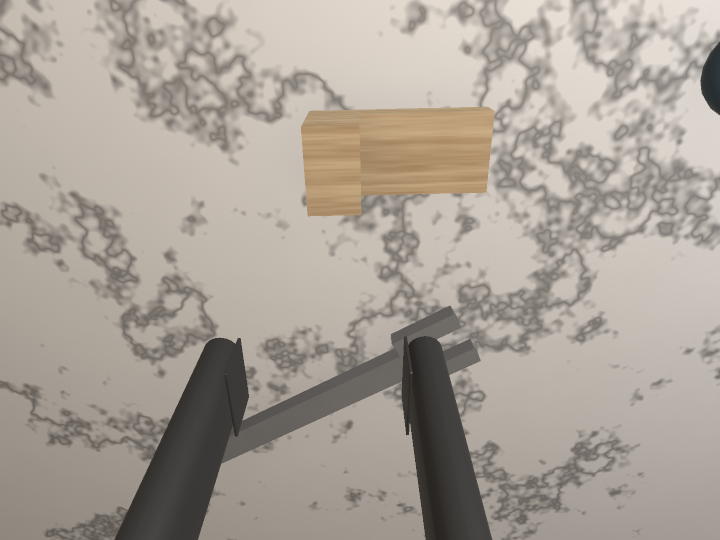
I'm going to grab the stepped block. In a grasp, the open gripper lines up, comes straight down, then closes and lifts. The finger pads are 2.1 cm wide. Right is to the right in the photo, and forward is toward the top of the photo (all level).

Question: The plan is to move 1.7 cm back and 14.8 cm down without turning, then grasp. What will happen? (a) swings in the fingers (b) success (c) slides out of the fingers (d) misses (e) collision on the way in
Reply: d

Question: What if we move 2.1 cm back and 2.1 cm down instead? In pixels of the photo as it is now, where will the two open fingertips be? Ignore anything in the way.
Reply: (264, 375) and (394, 374)

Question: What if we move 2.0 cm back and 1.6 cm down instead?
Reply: (261, 385) and (396, 384)

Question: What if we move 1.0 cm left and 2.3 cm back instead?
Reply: (221, 426) and (368, 425)

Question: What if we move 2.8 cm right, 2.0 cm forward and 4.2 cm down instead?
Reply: (343, 242) and (474, 241)

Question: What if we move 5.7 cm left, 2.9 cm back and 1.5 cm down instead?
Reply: (97, 408) and (229, 407)

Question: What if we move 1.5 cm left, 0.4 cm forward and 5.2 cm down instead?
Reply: (232, 270) and (352, 269)

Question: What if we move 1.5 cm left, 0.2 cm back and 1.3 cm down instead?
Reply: (207, 347) and (351, 346)

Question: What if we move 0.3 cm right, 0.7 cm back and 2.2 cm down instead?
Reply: (270, 341) and (406, 340)
